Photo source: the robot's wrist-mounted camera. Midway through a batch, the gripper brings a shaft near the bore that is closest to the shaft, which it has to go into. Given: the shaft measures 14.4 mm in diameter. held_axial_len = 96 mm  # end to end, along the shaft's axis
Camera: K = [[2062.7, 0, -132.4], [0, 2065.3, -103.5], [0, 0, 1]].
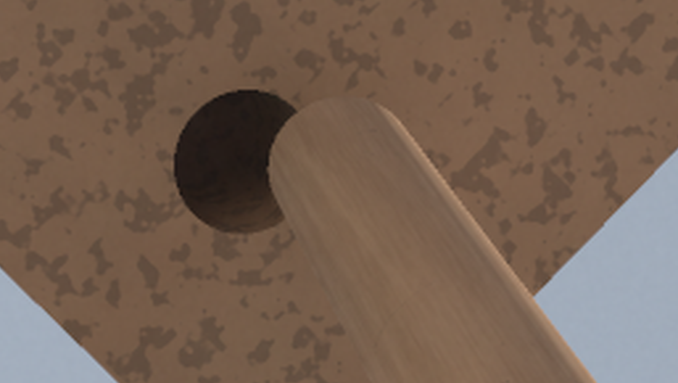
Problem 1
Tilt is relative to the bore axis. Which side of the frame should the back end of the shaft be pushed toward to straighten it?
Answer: Right

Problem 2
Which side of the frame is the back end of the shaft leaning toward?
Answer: Left

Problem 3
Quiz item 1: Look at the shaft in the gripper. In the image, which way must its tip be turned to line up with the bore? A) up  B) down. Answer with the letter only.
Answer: B

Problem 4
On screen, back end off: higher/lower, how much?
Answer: Lower, 8°

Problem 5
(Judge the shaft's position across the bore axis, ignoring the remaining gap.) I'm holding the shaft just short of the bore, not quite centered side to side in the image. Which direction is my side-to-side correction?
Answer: Leftward.

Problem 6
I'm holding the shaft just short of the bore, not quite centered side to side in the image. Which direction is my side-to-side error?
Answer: Rightward.

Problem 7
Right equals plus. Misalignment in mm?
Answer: 8.2 mm

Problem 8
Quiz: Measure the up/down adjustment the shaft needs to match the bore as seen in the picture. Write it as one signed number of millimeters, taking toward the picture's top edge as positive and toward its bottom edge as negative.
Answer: -1.0 mm

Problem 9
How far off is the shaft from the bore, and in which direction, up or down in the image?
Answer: 1.0 mm up

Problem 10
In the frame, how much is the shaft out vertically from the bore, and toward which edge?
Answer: 1.0 mm, toward the top edge
